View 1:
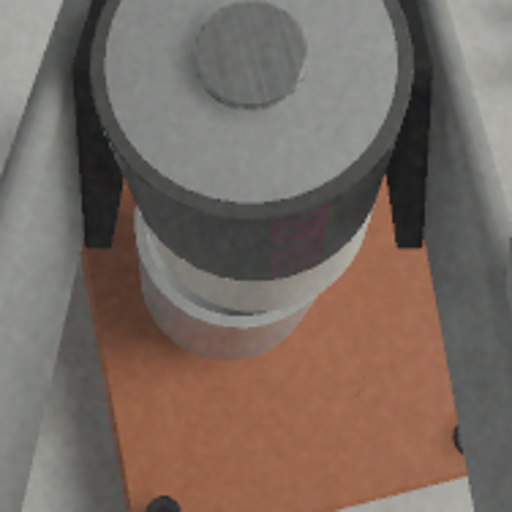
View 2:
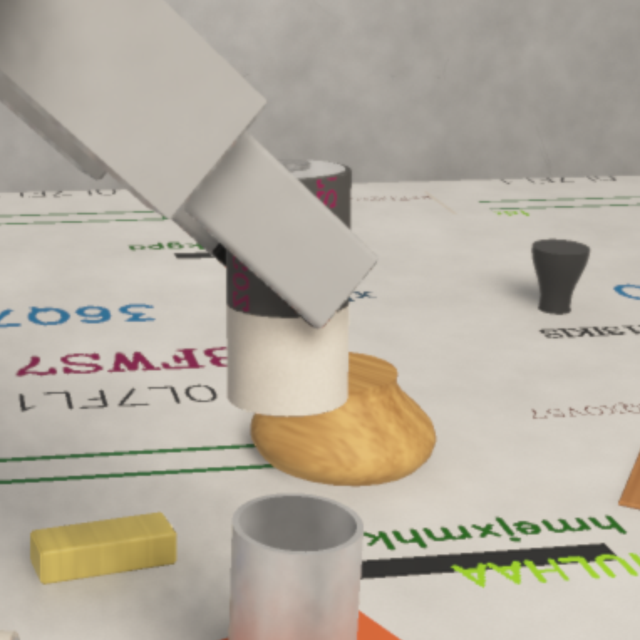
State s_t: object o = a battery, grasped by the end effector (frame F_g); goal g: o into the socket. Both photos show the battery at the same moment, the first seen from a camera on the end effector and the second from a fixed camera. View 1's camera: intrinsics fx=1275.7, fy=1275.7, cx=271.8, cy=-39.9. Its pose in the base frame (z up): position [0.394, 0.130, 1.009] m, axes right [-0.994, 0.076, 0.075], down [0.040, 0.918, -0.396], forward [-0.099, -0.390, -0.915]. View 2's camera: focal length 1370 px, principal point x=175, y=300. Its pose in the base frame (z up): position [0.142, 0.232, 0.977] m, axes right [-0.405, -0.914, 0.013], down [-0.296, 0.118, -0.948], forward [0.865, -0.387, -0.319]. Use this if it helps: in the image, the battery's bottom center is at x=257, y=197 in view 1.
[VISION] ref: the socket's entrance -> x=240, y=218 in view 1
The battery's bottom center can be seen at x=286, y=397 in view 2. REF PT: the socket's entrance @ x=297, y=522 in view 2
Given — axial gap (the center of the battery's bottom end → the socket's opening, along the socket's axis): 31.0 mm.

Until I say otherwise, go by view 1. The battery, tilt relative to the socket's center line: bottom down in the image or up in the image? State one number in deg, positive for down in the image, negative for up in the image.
0
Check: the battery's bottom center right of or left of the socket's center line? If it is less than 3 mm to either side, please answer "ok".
ok
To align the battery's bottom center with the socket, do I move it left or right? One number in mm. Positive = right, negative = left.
-0.4
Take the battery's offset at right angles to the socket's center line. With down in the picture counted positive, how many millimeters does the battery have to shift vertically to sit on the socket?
-4.1 mm
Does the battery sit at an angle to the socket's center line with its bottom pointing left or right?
Right
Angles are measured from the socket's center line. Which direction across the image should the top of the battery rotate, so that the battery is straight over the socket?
Right
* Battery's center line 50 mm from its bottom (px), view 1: x=251, y=57
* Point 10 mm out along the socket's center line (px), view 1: x=244, y=202
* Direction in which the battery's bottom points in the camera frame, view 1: [0.00, 0.40, 0.92]
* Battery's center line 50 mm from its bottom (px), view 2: x=288, y=168
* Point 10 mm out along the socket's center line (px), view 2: x=299, y=482
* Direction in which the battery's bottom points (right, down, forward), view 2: [0.01, 0.97, 0.25]
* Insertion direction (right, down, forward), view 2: [-0.01, 0.95, 0.32]
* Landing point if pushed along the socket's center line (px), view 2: x=281, y=526
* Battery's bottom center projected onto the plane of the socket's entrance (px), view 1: x=243, y=248
